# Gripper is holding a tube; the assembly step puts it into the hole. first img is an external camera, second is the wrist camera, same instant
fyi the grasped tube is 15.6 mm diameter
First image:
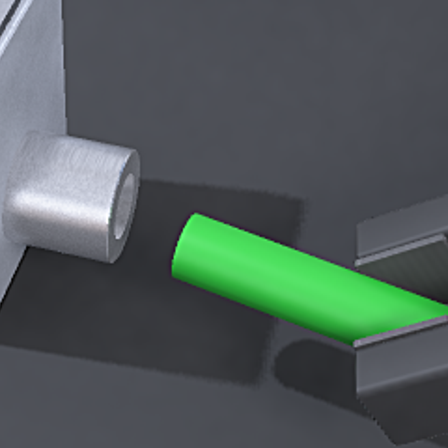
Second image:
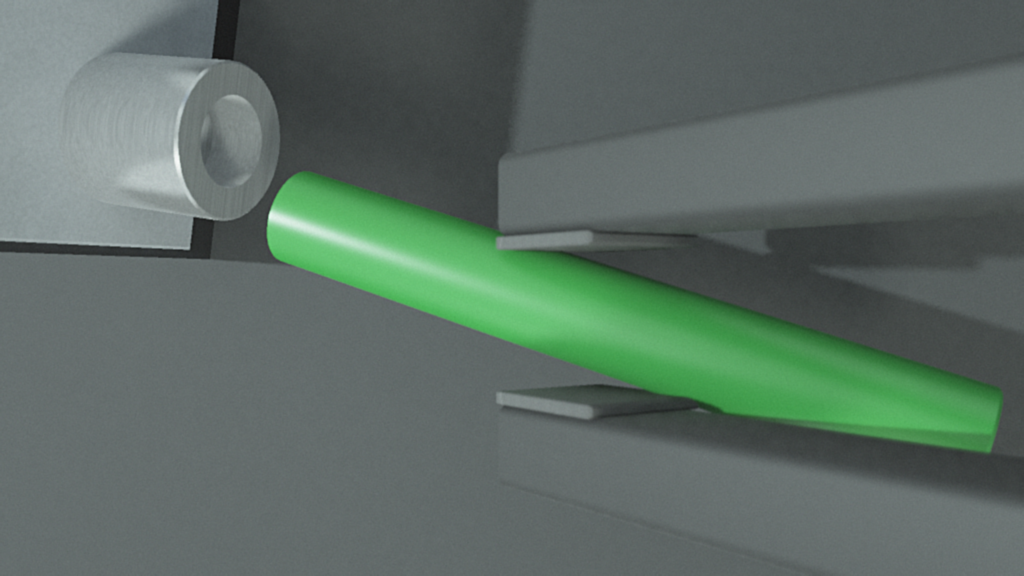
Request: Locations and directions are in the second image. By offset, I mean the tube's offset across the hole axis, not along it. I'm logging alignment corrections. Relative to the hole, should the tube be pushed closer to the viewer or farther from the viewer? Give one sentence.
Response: It should be pushed farther from the viewer.
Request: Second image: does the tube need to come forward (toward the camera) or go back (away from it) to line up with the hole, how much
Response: back, 3.9 mm
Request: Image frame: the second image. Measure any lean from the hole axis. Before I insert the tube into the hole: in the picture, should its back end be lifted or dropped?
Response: Lifted
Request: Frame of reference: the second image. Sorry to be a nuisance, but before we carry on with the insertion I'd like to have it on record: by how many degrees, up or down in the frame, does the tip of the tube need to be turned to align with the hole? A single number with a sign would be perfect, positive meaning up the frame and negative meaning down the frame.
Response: -9°
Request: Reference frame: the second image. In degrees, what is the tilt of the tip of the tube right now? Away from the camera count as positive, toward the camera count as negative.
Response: -2°
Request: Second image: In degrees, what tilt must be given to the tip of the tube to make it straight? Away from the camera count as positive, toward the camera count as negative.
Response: +2°
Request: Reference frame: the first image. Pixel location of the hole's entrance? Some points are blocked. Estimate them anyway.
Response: (124, 206)
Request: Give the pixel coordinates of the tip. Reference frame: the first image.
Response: (185, 245)
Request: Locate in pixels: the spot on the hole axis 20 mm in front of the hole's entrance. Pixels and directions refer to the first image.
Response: (204, 223)
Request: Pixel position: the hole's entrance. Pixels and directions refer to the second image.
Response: (232, 142)
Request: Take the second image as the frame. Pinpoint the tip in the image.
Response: (297, 216)
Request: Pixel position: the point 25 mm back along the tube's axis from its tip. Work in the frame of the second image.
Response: (427, 259)
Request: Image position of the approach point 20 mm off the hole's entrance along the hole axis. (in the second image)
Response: (327, 152)
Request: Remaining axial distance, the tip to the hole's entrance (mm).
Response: 18.1 mm
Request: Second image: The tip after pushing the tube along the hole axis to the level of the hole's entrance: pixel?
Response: (210, 204)
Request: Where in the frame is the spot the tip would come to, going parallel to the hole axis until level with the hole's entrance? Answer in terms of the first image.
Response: (110, 229)
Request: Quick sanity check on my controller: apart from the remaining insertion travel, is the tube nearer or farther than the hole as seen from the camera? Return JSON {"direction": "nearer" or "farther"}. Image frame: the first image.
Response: {"direction": "nearer"}
